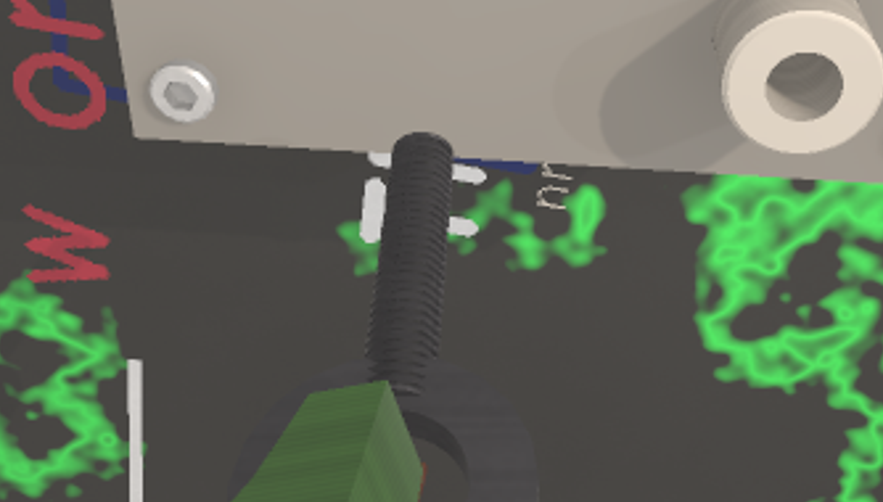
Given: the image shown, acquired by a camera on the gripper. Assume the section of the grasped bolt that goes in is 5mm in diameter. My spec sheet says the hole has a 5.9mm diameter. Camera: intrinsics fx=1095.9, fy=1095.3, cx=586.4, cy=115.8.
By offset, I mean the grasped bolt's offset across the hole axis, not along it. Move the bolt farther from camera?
No
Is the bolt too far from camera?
Yes
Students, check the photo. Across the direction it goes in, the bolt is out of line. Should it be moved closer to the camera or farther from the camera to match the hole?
Closer
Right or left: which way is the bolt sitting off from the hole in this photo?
left
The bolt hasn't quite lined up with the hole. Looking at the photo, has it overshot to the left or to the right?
It has overshot to the left.
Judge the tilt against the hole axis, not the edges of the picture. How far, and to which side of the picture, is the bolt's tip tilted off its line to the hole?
4° to the left
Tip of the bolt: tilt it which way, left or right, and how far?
4° to the right
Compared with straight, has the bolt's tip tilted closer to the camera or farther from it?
Closer to the camera.
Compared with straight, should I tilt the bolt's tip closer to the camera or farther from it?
Farther from the camera.
